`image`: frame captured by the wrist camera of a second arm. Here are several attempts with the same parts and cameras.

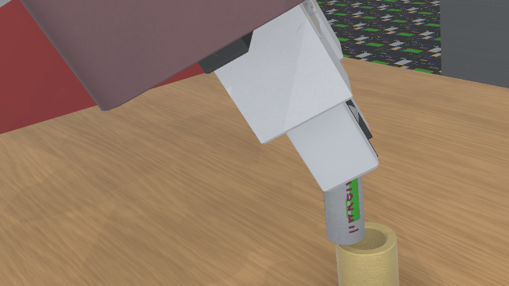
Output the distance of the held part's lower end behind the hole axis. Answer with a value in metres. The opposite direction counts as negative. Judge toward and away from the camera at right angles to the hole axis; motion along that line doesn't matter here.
-0.002

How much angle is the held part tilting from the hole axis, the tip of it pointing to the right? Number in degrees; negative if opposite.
0
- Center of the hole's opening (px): [365, 237]
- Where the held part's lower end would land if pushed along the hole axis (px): [346, 240]

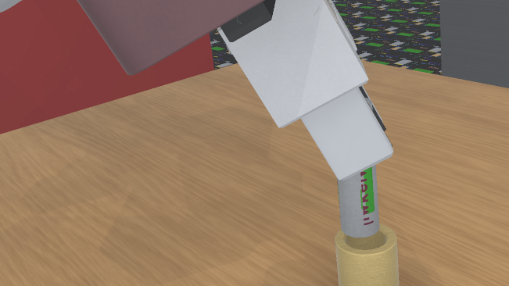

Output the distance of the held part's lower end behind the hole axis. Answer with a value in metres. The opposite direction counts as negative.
0.000

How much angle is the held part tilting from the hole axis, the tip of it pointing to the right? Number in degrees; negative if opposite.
0
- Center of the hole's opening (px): [365, 237]
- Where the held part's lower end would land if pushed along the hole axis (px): [361, 237]

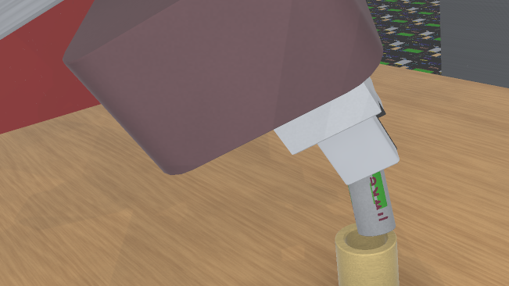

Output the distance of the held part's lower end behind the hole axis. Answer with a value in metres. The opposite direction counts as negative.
0.001

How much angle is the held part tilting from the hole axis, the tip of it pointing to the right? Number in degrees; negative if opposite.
8
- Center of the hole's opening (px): [365, 237]
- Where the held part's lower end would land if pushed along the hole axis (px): [377, 236]

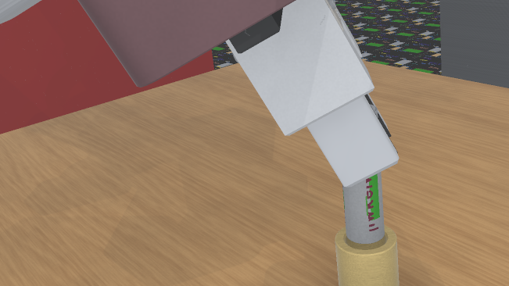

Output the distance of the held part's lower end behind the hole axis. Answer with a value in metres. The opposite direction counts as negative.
0.000

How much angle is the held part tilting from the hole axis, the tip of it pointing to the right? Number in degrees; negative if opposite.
0
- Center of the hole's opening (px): [365, 237]
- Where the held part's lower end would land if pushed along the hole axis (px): [365, 237]

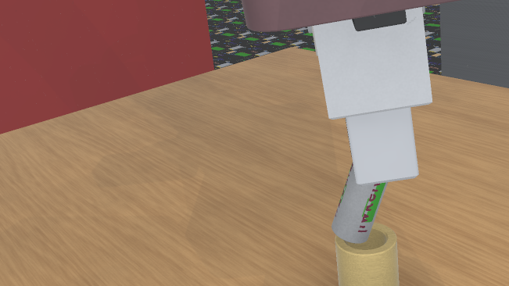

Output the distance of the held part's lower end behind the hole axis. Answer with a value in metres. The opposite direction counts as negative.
0.000

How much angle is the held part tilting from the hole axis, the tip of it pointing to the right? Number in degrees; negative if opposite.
-20
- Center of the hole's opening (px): [365, 237]
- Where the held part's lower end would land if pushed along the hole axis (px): [350, 237]

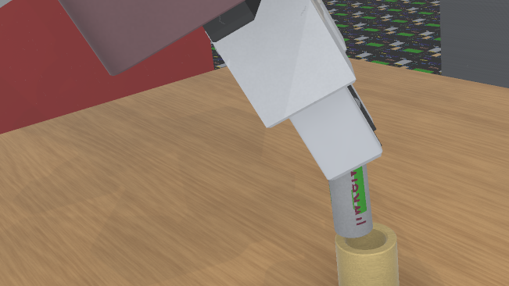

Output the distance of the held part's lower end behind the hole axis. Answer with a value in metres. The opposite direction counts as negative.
-0.001

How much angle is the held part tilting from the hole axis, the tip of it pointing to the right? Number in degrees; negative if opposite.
2
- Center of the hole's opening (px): [365, 237]
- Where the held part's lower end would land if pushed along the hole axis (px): [354, 239]

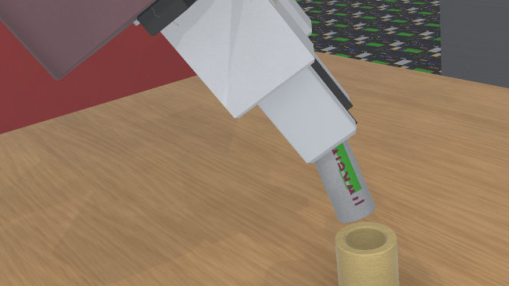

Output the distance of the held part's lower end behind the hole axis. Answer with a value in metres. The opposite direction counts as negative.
-0.006

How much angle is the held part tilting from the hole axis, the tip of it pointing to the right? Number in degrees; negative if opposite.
19
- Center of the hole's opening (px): [365, 237]
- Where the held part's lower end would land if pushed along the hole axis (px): [359, 245]
